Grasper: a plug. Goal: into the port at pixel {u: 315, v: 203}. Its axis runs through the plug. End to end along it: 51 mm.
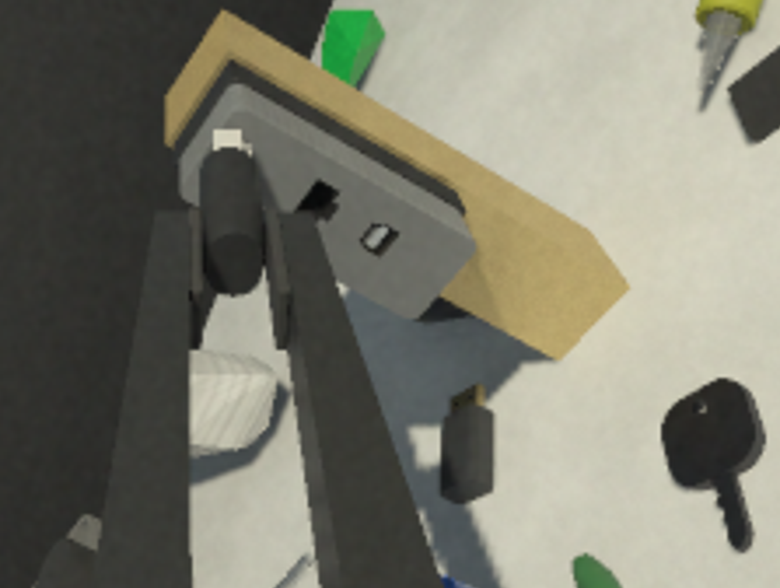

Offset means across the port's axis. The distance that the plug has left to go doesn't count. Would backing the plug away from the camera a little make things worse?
No
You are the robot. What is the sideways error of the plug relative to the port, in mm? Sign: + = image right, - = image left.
-18.8 mm
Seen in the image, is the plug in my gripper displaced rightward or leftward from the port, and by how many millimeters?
Leftward, 18.8 mm
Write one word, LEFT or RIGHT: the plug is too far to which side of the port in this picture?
LEFT
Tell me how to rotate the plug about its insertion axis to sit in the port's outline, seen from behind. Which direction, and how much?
Clockwise, 32 degrees
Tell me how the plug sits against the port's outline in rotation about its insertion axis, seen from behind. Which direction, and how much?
Counterclockwise, 32 degrees
